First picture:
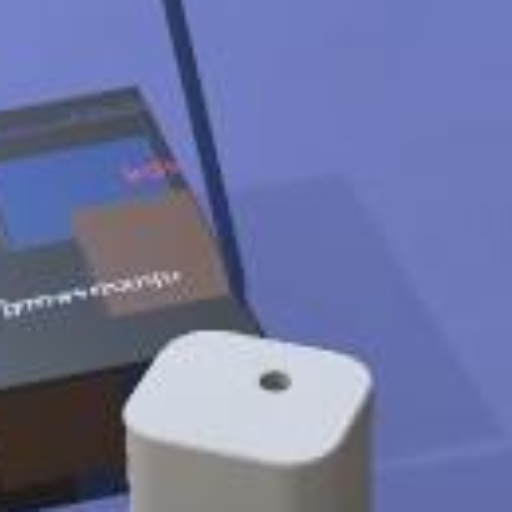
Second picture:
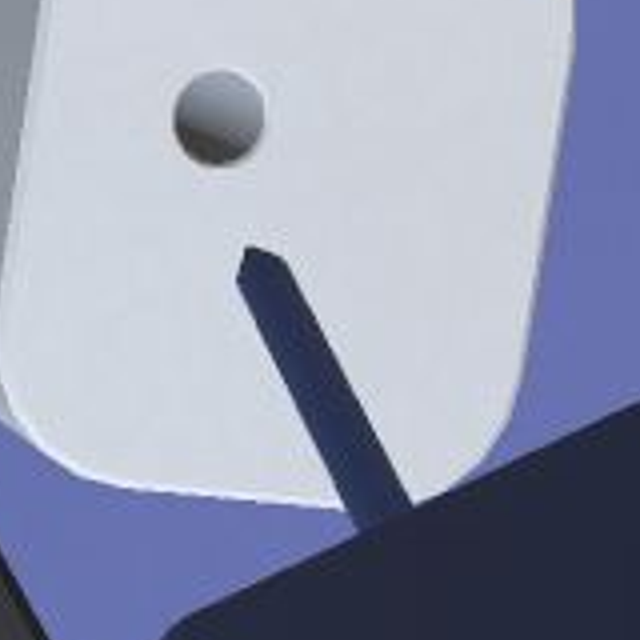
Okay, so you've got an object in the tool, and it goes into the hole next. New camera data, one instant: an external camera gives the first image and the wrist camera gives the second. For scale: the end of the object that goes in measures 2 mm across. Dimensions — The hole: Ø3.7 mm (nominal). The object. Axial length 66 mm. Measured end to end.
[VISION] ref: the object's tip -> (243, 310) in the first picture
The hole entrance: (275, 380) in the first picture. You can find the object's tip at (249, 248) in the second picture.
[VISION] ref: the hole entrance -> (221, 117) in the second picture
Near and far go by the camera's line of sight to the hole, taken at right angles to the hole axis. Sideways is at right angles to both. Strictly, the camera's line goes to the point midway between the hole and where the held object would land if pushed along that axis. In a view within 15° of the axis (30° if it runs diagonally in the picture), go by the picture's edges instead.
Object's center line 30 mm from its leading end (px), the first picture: (187, 65)
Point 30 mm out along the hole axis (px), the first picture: (272, 156)
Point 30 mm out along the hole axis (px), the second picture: (486, 224)
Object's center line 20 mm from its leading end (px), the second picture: (355, 460)
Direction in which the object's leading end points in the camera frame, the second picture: [-0.22, -0.40, 0.89]
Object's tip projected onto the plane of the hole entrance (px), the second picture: (184, 217)
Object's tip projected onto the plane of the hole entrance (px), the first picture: (245, 370)
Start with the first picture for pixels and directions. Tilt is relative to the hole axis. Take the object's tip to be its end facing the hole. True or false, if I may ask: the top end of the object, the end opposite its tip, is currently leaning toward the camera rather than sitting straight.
False
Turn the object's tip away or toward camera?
away
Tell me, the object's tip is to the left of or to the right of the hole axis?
Left
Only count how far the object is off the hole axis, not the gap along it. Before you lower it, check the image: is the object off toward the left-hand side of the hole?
Yes
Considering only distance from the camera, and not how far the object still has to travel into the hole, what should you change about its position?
Move it closer to the camera
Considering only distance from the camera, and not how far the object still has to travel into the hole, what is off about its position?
It is too far from the camera
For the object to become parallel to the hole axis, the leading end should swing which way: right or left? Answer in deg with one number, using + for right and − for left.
-10
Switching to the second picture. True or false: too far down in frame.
True
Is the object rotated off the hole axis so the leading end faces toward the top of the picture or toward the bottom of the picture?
Up
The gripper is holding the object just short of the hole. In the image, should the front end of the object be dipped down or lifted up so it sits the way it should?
down
